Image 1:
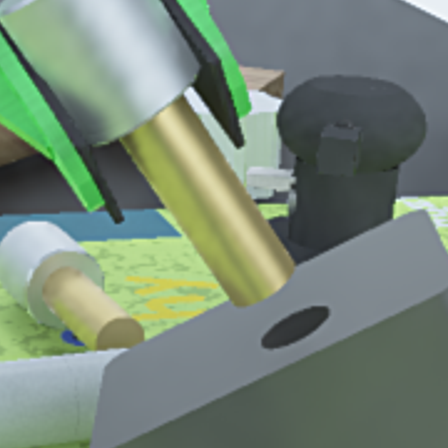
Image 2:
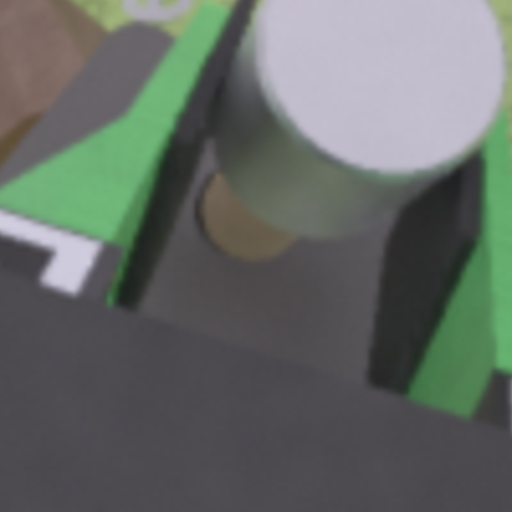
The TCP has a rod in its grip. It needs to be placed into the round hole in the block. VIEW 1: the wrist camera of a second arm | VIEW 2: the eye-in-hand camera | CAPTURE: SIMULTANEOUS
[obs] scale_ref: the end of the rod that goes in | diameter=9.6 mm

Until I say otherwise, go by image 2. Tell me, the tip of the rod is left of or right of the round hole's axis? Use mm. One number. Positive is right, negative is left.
0.4
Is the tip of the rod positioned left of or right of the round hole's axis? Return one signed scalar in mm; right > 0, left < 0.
0.4
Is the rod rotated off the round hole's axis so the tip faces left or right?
Left
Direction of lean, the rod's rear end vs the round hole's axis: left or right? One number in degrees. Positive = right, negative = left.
6
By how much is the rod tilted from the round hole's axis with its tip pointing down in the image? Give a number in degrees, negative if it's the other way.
1
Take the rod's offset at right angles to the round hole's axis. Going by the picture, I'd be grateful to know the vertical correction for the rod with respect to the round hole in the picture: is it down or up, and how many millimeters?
Up, 1.6 mm
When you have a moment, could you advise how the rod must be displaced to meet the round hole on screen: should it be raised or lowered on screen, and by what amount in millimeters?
Raised, 1.6 mm
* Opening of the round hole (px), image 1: x=295, y=327
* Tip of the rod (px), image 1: x=263, y=283
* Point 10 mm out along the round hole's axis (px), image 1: x=260, y=262
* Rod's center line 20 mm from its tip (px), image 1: x=179, y=158
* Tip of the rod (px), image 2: x=253, y=210
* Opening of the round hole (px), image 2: x=246, y=208
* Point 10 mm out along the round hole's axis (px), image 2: x=253, y=186
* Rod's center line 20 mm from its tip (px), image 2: x=298, y=157
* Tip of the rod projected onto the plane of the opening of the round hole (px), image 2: x=248, y=224
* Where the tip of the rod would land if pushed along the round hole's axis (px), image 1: x=286, y=327
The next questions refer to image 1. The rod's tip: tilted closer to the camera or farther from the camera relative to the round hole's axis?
Farther
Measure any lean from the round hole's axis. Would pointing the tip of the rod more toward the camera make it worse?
No
